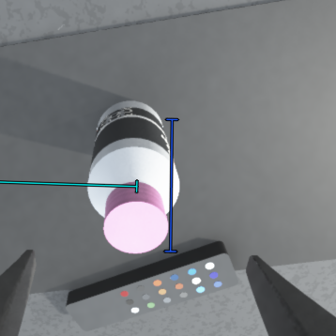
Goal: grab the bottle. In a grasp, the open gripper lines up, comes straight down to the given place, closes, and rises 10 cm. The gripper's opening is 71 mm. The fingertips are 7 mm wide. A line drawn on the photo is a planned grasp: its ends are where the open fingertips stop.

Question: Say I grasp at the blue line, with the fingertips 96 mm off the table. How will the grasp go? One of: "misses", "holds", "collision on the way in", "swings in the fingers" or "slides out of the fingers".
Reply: slides out of the fingers
